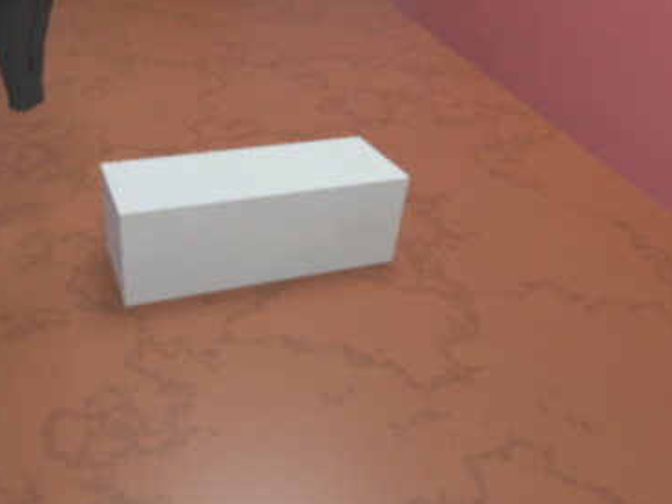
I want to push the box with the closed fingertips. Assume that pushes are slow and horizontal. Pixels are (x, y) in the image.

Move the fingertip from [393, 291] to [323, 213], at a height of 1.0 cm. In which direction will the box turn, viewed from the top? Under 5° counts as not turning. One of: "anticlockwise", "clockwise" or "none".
anticlockwise
